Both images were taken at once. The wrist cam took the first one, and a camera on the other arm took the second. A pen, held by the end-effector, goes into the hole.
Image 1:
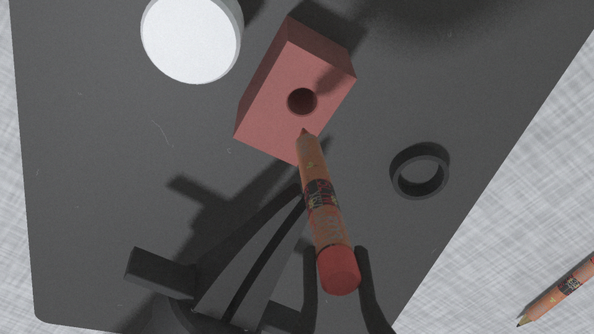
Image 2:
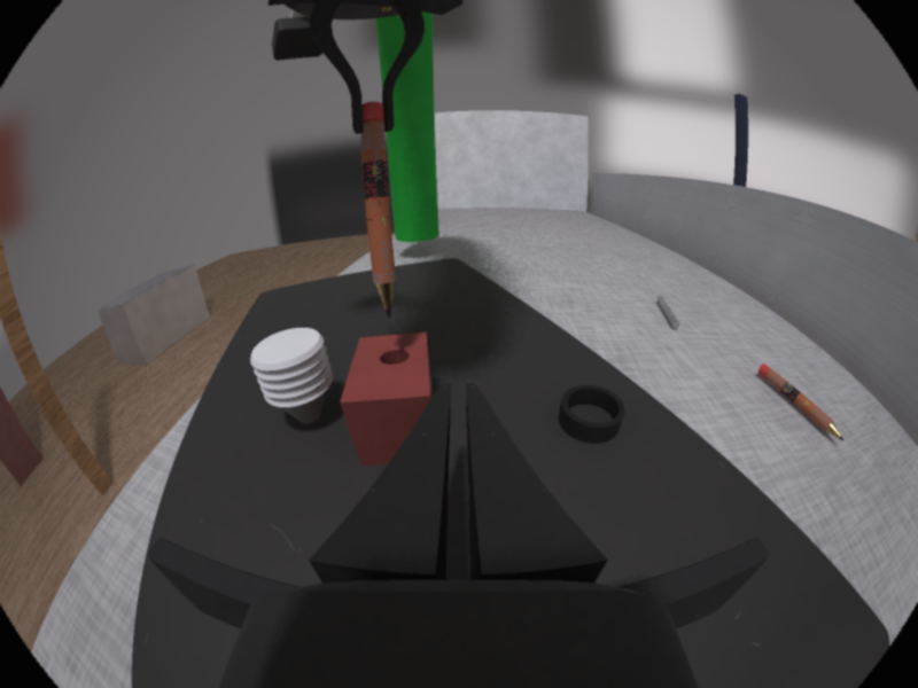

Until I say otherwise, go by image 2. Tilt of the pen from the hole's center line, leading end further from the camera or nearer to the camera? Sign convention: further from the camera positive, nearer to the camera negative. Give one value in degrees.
-7
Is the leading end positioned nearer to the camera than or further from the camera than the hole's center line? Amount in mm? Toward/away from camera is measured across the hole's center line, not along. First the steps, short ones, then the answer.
Image 2: leading end at (389, 317), hole at (394, 355)
Image 1: leading end at (303, 128), hole at (302, 102)
Let g be the gap along the axis, d the offset away from image 2's camera, and s the offset to the right in image 2
s ≈ 0.3 mm
In image 2 it looks 18.1 mm out along the axis: 0.87 g + 0.5 d = 18.1
In image 1 it looks 11.9 mm out along the axis: 0.45 g - 0.8 d + 0.41 s = 11.9
Solving: g = 22.1 mm, d = -2.3 mm
Answer: nearer, 2.3 mm
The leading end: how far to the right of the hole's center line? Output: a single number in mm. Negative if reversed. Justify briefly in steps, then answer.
Leading end at (389, 317), hole at (394, 355)
Gap along the axis ≈ 22.1 mm
Pushed straight in, it lands at (395, 357)
Its miss has a component of 0.6 px to the right
Scale that way ≈ 1.99 px/mm
Offset = 0.6 / 1.99 = 0.3 mm
Answer: 0.3
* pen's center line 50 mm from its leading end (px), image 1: (317, 184)
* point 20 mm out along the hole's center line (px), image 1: (304, 122)
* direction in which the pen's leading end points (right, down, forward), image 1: [-0.08, -0.48, 0.88]
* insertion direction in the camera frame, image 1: [-0.03, -0.58, 0.82]
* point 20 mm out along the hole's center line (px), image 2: (388, 319)
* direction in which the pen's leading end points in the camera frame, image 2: [0.06, 0.92, 0.38]
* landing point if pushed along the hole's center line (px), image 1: (301, 106)
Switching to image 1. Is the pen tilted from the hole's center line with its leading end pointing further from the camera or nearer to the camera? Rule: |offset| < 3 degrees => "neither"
further
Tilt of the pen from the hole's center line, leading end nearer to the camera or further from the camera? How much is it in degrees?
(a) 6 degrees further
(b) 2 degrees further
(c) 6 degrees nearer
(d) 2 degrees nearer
a
